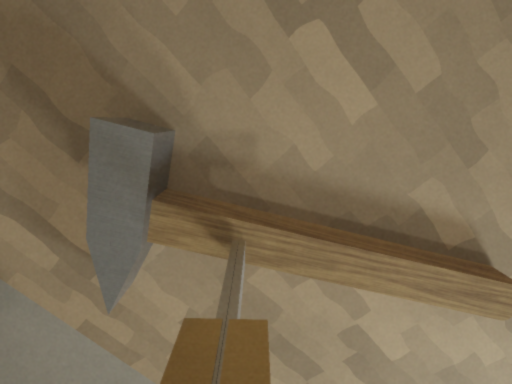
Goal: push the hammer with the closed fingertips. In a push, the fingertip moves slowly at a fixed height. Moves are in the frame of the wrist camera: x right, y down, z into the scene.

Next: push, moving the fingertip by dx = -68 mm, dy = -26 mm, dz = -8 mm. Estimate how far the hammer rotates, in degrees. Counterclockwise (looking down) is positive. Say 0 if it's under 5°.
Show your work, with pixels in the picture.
The push goes from [238, 250] to [119, 208].
In the picture, it goes mostly left.
The center of mass is at [157, 210]. Projected to the push's height, it's at [148, 218].
The push's line passes through the center of mass.
Pushing left, through the center of mass, slides it with almost no turn.
Answer: 0
